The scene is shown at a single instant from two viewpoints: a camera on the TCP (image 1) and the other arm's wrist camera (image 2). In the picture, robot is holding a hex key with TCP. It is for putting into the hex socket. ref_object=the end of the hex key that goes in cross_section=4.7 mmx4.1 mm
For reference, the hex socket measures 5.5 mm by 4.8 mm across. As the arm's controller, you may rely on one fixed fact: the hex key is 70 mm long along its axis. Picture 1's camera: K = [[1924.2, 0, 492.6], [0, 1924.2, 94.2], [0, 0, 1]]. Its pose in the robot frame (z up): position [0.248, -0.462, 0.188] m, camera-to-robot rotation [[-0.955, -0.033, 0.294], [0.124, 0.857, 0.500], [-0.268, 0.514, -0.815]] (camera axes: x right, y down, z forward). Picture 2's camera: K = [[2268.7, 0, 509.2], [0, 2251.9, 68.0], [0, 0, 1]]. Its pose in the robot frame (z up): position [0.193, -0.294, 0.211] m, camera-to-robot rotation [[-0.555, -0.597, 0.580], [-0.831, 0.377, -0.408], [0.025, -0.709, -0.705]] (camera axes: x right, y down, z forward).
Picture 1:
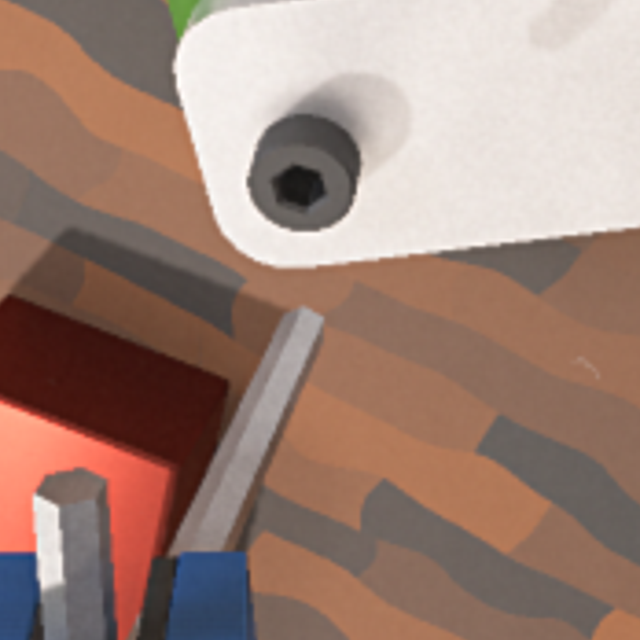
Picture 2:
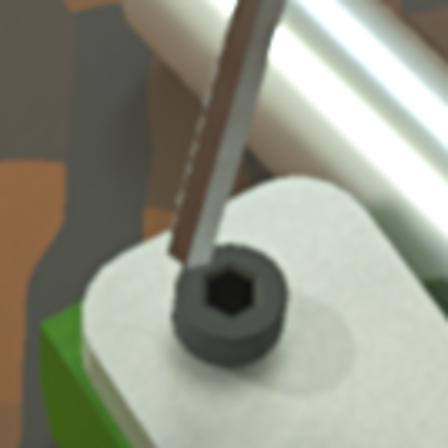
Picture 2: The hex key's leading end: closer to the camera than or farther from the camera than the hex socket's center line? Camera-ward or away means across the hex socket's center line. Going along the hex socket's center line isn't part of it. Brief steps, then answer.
Picture 2: tip at (189, 250), hex socket at (231, 290)
Picture 1: tip at (304, 325), hex socket at (300, 189)
Let g be the gap along the axis, d the offset away from picture 2's camera, and s the offset to the right in picture 2
s ≈ -4.5 mm
In picture 2 it looks 3.3 mm out along the axis: 0.48 g + 0.88 d + 0.02 s = 3.3
In picture 1 it looks 13.1 mm out along the axis: 0.55 g - 0.18 d - 0.81 s = 13.1
Solving: g = 15.7 mm, d = -4.7 mm
=> closer
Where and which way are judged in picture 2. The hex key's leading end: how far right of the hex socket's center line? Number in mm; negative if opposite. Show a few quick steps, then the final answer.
Tip at (189, 250), hex socket at (231, 290)
Gap along the axis ≈ 15.5 mm
Pushed straight in, it lands at (181, 327)
Its miss has a component of 45.6 px left
Scale that way ≈ 10.15 px/mm
Offset = 45.6 / 10.15 = 4.5 mm
=> -4.5
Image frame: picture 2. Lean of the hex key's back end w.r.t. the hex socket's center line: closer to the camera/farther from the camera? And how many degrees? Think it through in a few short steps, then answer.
Tip at (189, 250)
30 mm back along its center line: (249, 38)
If it were straight, that would be at (205, 72)
The difference has a component of 41.8 px farther from the camera
At about 9.87 px/mm, that's 41.8 / 9.87 = 4.2 mm
Its back end leans asin(4.2 / 30) = 8° that way, so its tip points closer to the camera
=> farther, 8 degrees
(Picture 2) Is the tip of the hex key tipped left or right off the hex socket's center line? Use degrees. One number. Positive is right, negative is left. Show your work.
Tip at (189, 250)
30 mm back along its center line: (249, 38)
If it were straight, that would be at (205, 72)
The difference has a component of 39.1 px right
At about 12.15 px/mm, that's 39.1 / 12.15 = 3.2 mm
Its back end leans asin(3.2 / 30) = 6° that way, so its tip points left
=> -6
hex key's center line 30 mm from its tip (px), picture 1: (230, 488)
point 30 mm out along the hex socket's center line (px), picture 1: (258, 366)
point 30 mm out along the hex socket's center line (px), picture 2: (252, 131)
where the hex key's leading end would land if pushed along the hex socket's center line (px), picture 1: (323, 238)
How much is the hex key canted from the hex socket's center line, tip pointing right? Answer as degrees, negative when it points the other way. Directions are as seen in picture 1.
6
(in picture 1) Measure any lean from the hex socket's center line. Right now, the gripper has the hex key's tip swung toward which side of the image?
Right
